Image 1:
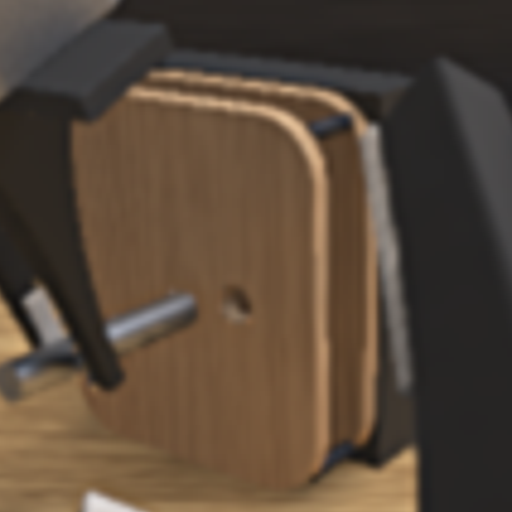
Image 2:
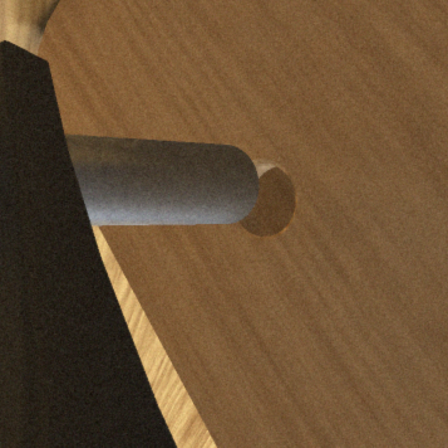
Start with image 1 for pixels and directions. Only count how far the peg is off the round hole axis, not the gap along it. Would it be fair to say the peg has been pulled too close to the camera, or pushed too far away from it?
pushed

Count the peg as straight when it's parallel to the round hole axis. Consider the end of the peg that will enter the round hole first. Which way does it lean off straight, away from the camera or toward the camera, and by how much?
Away from the camera, 2.5°

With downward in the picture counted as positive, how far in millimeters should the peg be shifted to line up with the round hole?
+4.6 mm

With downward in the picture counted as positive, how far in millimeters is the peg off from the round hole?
-4.6 mm
